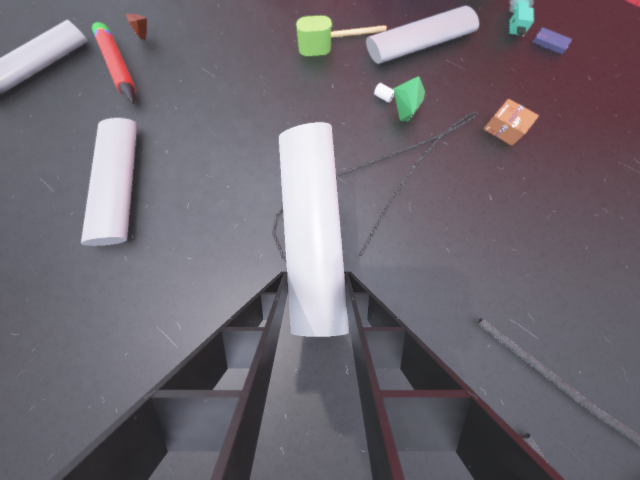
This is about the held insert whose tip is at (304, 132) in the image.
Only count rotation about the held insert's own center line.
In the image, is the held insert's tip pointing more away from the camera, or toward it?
away
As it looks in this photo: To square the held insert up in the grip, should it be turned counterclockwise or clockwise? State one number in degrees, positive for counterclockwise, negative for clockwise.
-19
